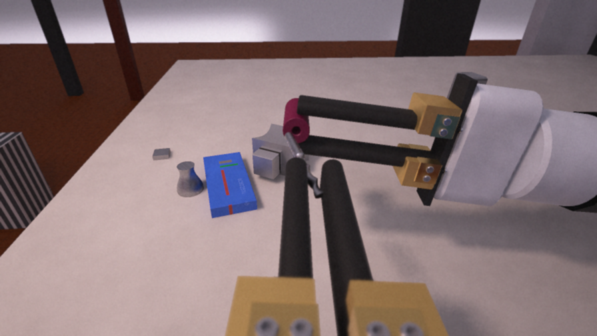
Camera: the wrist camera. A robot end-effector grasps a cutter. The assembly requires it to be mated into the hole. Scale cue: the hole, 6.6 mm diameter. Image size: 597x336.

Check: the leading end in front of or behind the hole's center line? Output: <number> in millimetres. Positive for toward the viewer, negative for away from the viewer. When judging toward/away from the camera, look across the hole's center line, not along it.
0.5
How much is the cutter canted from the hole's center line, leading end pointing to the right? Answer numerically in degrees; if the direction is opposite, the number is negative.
-13
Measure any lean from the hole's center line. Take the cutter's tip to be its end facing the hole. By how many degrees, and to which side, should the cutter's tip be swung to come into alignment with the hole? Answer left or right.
13 degrees, right
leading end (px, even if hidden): (288, 135)
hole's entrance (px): (296, 131)
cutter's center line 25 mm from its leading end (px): (296, 150)
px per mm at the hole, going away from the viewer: 1.3
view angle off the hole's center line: 22°
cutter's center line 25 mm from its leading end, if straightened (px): (287, 150)
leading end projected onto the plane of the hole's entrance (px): (288, 130)
